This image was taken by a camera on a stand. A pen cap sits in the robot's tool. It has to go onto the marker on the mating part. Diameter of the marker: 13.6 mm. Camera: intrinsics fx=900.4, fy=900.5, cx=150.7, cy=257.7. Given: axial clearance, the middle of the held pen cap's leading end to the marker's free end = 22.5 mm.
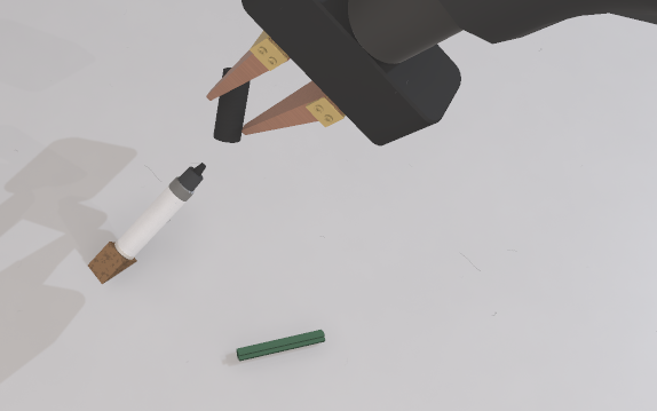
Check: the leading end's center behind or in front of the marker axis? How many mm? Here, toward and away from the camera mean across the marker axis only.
Can't tell exactly from this view: somewhere between 5.0 mm in front and 9.0 mm behind. A closer look or another angle would help.
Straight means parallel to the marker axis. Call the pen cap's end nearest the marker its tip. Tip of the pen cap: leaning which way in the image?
Right
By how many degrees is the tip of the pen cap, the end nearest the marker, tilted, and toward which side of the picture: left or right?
33° to the right
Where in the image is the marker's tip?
(204, 164)
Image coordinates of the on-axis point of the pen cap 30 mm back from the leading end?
(233, 94)
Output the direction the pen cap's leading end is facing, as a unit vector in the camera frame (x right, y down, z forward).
[-0.12, 0.90, 0.41]
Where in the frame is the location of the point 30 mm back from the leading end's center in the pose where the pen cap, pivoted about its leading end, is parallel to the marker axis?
(258, 104)
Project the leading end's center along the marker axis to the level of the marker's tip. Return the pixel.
(204, 163)
